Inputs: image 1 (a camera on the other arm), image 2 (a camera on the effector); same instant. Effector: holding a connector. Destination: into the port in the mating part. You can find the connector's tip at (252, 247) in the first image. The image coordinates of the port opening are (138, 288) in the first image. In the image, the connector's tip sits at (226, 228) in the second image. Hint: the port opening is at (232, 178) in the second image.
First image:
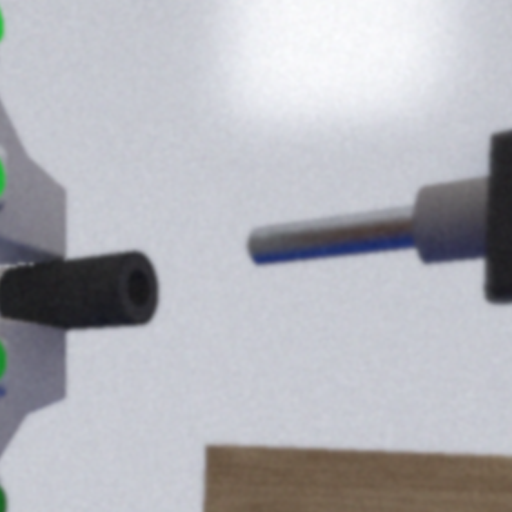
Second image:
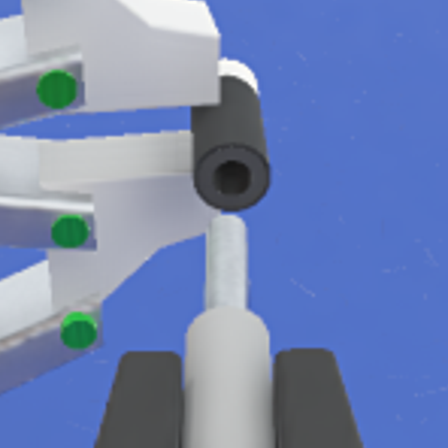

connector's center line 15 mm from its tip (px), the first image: (393, 229)
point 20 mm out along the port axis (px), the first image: (295, 272)
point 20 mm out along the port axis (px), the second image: (241, 277)
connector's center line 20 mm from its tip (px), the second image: (227, 355)
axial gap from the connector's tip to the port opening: 15.6 mm
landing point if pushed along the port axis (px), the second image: (220, 155)
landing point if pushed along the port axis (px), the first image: (132, 262)
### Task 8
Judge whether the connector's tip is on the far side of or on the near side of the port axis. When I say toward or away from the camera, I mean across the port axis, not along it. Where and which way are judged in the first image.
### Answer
near side
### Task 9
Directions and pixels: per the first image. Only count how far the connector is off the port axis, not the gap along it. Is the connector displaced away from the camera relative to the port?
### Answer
No
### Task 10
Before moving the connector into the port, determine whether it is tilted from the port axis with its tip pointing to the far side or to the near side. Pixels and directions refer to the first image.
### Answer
far side
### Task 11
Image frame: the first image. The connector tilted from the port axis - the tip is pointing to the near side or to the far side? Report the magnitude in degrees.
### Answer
2° to the far side
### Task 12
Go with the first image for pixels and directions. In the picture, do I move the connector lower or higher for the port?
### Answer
Move it lower in the picture.
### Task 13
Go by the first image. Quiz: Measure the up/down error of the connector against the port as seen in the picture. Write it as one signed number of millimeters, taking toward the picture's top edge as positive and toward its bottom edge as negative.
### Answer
+3.1 mm
